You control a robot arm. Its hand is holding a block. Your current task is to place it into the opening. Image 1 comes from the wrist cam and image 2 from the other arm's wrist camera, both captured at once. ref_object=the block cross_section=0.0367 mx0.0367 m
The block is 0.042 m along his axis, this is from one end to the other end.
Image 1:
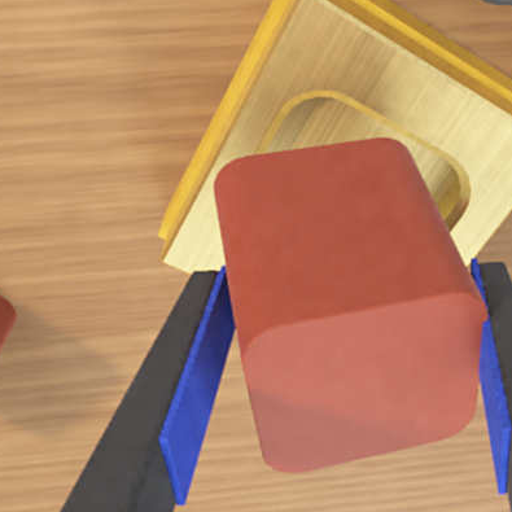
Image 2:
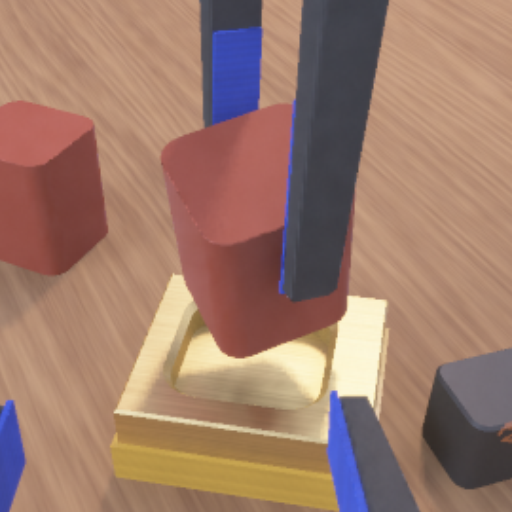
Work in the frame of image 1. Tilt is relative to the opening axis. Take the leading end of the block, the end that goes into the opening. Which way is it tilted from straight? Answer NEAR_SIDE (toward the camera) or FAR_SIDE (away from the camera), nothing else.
NEAR_SIDE
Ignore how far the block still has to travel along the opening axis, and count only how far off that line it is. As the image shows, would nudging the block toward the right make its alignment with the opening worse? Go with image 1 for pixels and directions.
No
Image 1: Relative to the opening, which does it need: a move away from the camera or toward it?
away
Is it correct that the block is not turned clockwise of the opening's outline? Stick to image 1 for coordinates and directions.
Yes
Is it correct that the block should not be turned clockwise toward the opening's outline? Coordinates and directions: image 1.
No
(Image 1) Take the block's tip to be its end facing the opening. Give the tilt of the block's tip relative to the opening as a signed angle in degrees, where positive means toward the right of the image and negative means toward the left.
-11°
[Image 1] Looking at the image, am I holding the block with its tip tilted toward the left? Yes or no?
Yes
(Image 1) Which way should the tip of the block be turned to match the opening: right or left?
Right
